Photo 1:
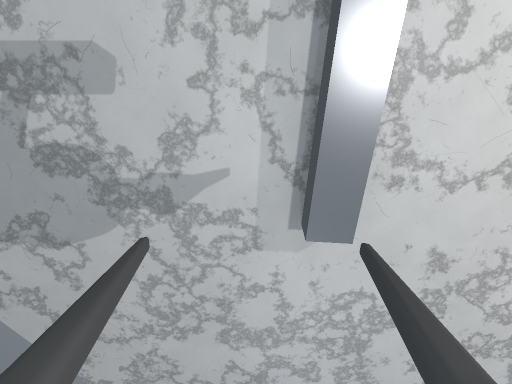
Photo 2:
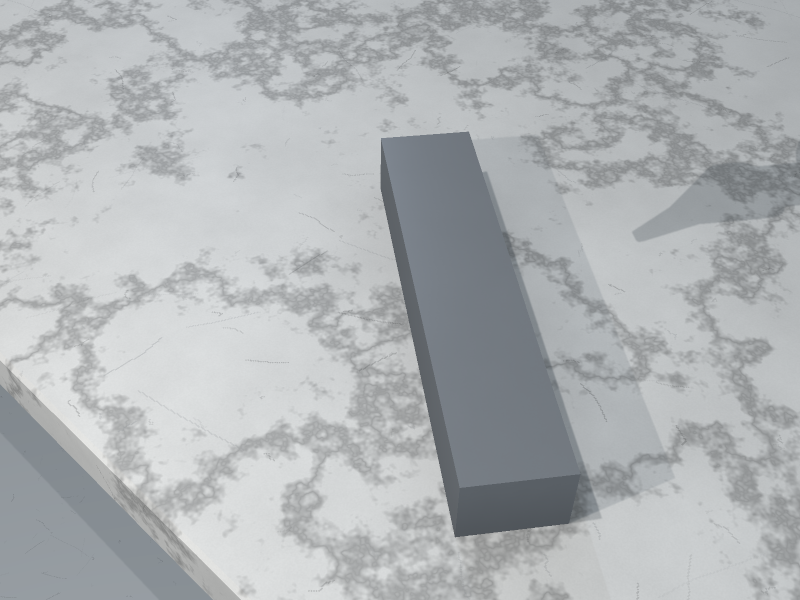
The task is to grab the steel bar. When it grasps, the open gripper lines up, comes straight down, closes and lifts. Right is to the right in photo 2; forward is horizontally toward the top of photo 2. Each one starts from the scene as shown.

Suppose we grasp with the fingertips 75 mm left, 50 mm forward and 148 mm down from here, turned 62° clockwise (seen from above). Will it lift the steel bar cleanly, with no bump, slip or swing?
No.

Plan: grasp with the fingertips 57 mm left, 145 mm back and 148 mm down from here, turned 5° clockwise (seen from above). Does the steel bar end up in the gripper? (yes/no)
no

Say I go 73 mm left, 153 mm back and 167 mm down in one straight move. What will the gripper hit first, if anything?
The table

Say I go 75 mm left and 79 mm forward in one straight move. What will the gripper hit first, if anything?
Nothing

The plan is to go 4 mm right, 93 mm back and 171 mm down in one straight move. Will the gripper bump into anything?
Yes
